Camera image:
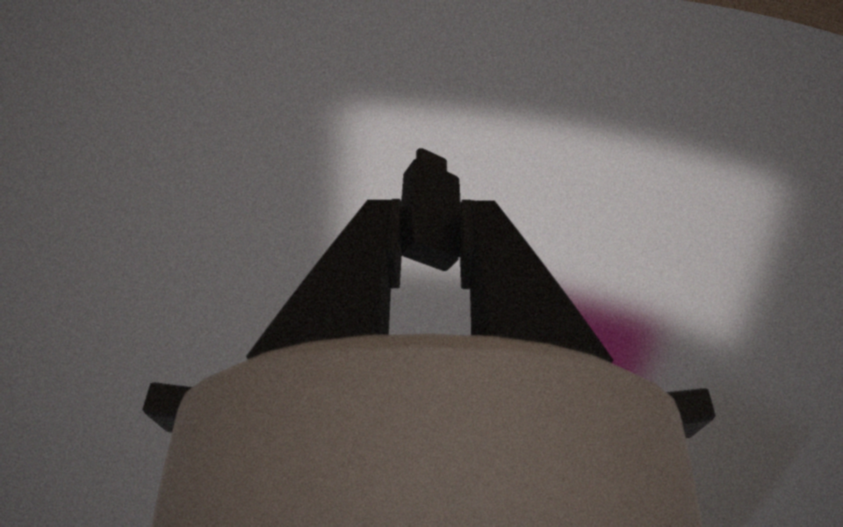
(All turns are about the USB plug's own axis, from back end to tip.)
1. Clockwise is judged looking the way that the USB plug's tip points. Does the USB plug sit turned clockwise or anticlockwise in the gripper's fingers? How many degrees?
Clockwise, 30.1°

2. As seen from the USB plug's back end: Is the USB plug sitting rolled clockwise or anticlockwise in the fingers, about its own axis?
Clockwise

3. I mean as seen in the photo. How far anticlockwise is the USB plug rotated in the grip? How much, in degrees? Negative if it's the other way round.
-30.1

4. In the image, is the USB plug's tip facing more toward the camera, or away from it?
Away
